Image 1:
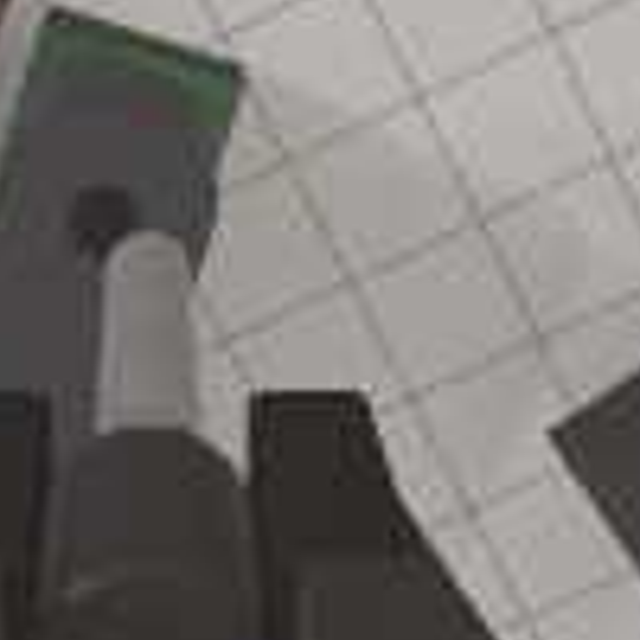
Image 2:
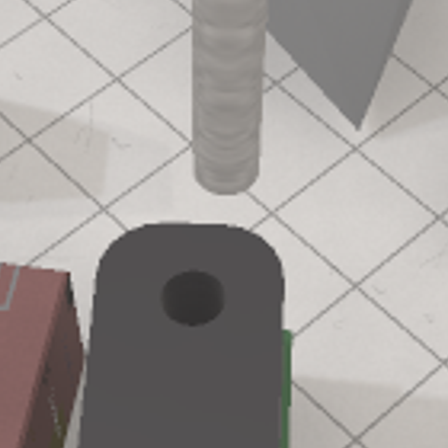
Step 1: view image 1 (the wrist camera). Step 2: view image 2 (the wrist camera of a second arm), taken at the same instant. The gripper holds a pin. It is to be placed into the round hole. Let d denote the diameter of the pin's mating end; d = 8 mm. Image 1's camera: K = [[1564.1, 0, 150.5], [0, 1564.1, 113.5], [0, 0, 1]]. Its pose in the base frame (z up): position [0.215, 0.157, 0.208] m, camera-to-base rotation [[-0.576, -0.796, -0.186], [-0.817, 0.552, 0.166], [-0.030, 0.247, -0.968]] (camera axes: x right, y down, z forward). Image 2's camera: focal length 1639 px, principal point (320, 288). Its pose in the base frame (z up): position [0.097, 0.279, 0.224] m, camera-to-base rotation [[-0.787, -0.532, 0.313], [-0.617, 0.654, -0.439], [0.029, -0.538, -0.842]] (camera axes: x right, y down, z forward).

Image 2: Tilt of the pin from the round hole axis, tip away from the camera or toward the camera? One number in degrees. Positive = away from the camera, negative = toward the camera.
-1

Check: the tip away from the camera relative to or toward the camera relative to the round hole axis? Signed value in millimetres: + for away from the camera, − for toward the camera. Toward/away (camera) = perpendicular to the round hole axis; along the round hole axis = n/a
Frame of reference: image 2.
3.8

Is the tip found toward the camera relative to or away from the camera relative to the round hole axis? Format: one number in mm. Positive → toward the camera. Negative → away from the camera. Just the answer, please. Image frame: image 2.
-3.8

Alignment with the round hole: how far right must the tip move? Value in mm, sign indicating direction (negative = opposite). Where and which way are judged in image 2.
-4.9

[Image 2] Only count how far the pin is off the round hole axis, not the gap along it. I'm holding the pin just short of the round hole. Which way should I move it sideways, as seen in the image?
Left.
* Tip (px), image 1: (148, 270)
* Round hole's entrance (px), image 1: (104, 222)
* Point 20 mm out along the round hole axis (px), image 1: (92, 286)
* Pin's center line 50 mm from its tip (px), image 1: (149, 532)
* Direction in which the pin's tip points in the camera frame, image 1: [0.00, -0.25, 0.97]
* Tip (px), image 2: (226, 168)
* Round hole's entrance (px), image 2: (193, 298)
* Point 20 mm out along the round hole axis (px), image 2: (187, 209)
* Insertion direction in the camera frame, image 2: [-0.03, 0.54, 0.84]
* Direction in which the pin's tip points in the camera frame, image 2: [-0.06, 0.55, 0.84]
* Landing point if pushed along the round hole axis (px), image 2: (229, 272)
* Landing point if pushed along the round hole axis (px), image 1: (154, 200)
